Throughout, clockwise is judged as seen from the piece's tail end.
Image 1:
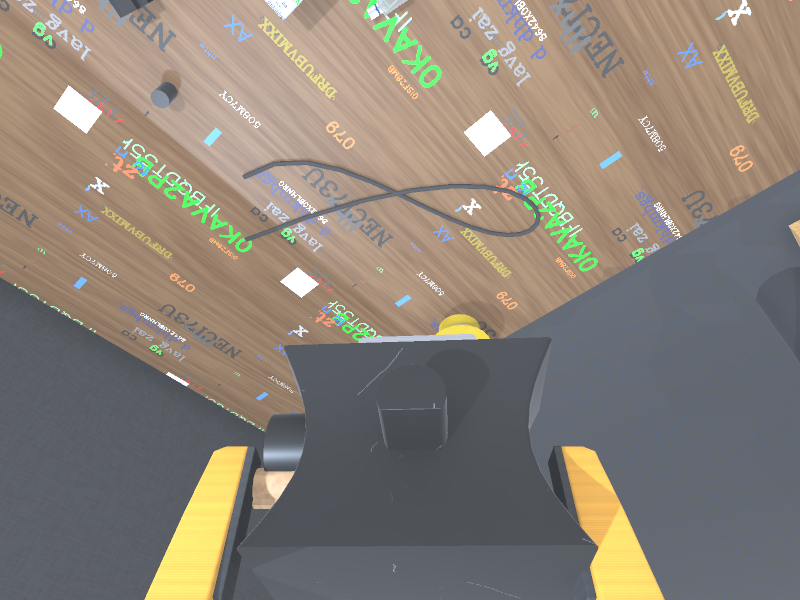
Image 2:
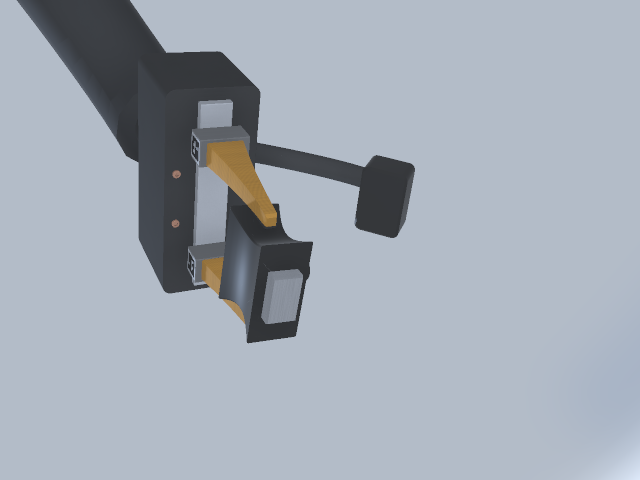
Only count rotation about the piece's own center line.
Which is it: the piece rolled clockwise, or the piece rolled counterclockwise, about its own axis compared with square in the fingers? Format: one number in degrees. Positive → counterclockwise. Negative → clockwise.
4.2
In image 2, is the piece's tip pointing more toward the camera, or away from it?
toward
